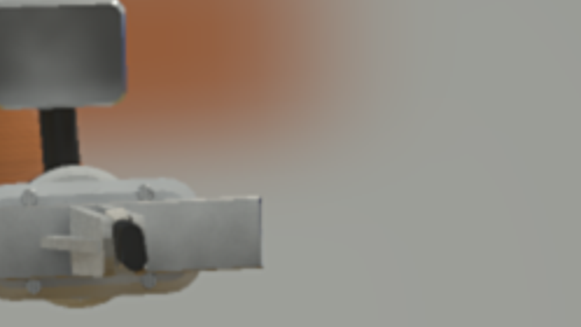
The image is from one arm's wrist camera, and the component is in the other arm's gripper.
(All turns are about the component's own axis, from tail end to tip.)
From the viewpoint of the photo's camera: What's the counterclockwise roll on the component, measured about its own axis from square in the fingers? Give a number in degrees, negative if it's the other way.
+7
